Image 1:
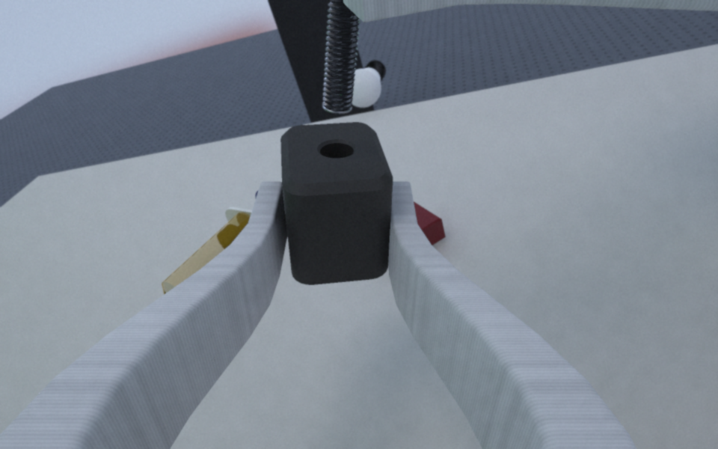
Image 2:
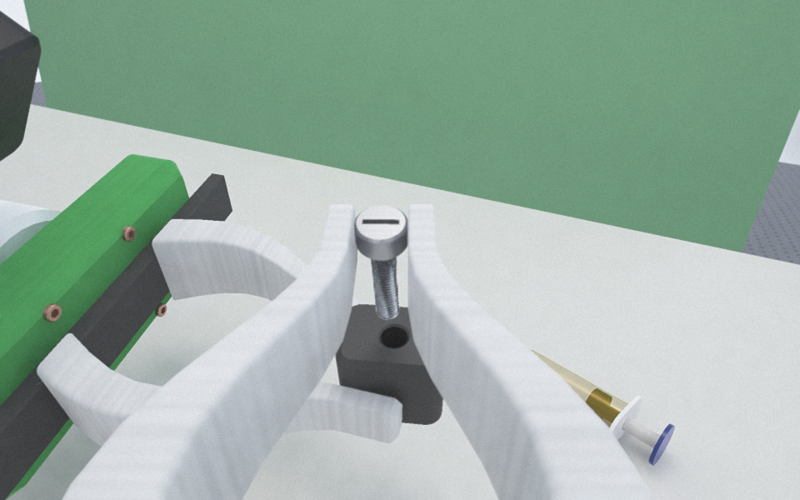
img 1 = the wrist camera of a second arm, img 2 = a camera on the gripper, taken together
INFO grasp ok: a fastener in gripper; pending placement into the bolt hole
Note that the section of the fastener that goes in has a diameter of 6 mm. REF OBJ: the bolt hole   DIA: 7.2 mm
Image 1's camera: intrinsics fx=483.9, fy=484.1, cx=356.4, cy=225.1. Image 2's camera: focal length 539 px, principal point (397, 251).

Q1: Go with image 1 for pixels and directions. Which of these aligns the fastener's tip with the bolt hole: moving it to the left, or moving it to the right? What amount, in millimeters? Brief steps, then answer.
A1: Tip at (337, 108), bolt hole at (336, 148)
Gap along the axis ≈ 9.7 mm
Pushed straight in, it lands at (338, 151)
Its miss has a component of 1.3 px to the right
Scale that way ≈ 4.74 px/mm
Offset = 1.3 / 4.74 = 0.3 mm
=> 0.3 mm left
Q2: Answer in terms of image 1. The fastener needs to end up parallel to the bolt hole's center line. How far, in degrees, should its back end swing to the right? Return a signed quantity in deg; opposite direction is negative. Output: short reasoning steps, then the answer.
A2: Tip at (337, 108)
10 mm back along its center line: (341, 57)
If it were straight, that would be at (336, 57)
The difference has a component of 5.1 px to the right
At about 5.39 px/mm, that's 5.1 / 5.39 = 0.9 mm
Its back end leans asin(0.9 / 10) = 5° that way, so its tip points to the left
=> -5
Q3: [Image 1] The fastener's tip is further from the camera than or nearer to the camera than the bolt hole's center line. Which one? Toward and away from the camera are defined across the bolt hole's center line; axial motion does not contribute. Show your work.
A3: Image 1: tip at (337, 108), bolt hole at (336, 148)
Image 2: tip at (387, 311), bolt hole at (394, 335)
Let g be the gap along the axis, d the offset away from image 1's camera, and s the offset to the right in image 1
s ≈ 0.3 mm
In image 1 it looks 7.9 mm out along the axis: 0.88 g + 0.48 d = 7.9
In image 2 it looks -1.4 mm across the axis (right is positive): 0.97 d - 0.23 s = -1.4
Solving: g = 9.7 mm, d = -1.4 mm
=> Nearer
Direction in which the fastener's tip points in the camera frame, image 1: [-0.10, 0.79, 0.60]
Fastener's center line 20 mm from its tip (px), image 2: (383, 257)
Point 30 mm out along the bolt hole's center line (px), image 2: (391, 250)
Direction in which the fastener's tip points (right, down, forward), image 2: [0.03, 0.68, 0.73]
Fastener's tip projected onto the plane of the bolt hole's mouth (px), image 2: (388, 335)
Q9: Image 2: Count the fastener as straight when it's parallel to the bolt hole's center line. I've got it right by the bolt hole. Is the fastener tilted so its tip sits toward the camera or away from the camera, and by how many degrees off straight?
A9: Tip away from the camera, 5°
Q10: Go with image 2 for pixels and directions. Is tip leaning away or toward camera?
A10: away
